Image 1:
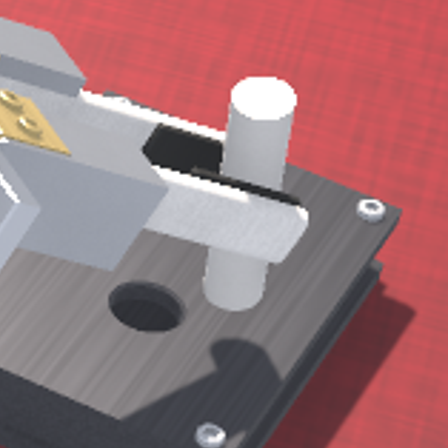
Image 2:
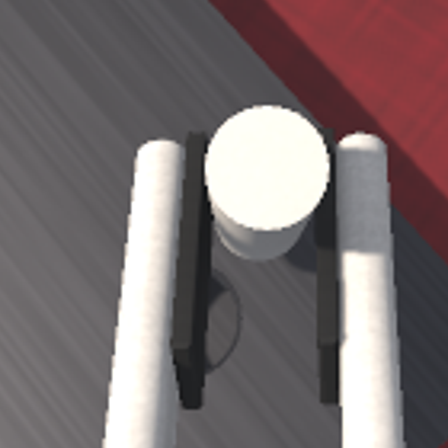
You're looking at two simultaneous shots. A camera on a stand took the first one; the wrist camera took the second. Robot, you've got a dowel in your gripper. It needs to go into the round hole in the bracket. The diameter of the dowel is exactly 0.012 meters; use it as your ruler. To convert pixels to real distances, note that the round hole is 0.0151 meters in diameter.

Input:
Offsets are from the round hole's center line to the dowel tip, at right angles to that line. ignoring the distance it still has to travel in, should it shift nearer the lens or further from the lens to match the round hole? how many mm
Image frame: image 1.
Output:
further from the lens, 2.0 mm
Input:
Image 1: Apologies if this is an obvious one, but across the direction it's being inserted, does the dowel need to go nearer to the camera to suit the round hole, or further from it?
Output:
further
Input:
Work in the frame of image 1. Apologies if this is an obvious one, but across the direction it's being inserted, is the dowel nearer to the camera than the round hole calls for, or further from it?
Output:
nearer
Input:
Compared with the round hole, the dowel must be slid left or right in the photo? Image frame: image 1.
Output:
Left
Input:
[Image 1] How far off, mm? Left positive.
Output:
-15.9 mm
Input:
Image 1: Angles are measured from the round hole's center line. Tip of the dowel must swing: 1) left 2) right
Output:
1
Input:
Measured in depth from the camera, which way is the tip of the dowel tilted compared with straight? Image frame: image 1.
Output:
Away from the camera
